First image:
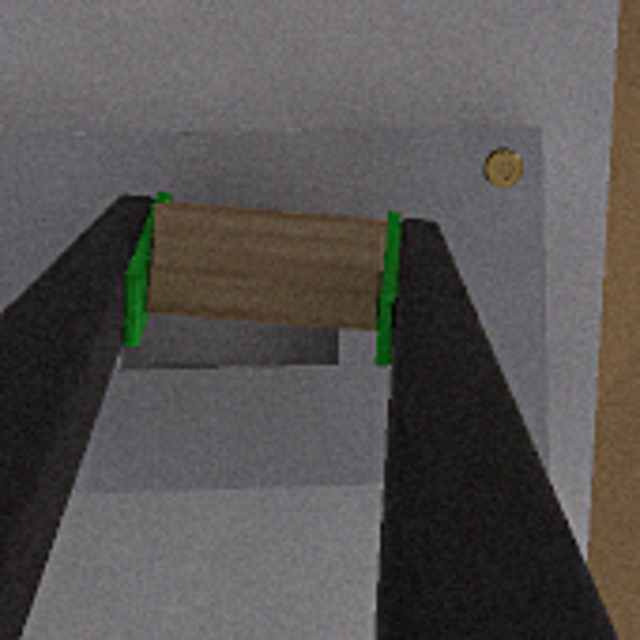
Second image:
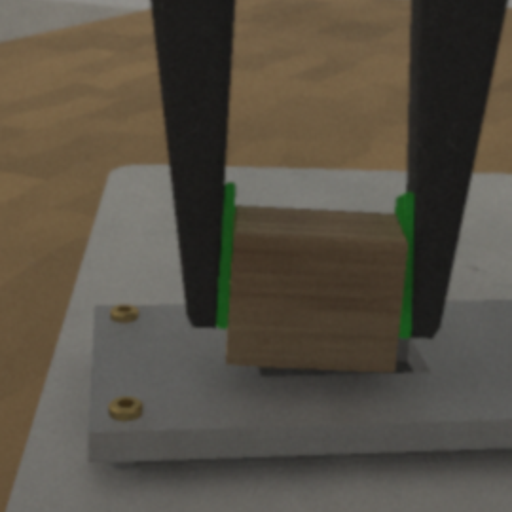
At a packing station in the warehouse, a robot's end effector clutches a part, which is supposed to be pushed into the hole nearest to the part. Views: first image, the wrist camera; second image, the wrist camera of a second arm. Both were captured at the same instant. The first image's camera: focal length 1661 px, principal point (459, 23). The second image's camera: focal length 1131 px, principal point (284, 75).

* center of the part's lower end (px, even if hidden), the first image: (278, 258)
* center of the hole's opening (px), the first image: (228, 312)
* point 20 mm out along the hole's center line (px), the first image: (216, 331)
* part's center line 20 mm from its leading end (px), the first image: (267, 266)
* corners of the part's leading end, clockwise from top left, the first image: (181, 204), (383, 221), (375, 313), (171, 296)
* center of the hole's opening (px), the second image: (338, 355)
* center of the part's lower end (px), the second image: (307, 351)
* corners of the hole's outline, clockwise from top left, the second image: (250, 338), (409, 335), (431, 372), (260, 376)
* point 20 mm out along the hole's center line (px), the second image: (345, 245)
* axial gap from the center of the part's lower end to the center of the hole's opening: 4 mm
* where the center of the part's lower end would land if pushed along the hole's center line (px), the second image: (306, 375)
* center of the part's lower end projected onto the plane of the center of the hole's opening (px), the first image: (279, 256)
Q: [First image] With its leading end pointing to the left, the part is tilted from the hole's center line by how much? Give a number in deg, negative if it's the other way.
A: -1
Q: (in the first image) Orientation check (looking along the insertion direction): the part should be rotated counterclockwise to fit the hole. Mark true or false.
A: True
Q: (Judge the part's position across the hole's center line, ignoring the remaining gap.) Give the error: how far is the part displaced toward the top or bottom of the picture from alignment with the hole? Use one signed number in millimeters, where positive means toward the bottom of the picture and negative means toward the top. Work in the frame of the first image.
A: -7 mm
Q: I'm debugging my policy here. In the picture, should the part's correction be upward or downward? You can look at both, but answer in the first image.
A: Downward
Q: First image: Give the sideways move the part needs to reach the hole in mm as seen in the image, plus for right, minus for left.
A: -7 mm
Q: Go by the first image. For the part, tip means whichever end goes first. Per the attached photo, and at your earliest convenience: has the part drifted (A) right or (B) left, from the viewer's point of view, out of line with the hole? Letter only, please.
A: A
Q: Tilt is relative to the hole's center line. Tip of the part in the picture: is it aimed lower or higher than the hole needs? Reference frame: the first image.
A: lower
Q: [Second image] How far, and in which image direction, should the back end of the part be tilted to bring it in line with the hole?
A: 2° to the left
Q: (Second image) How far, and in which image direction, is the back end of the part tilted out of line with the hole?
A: 2° to the right
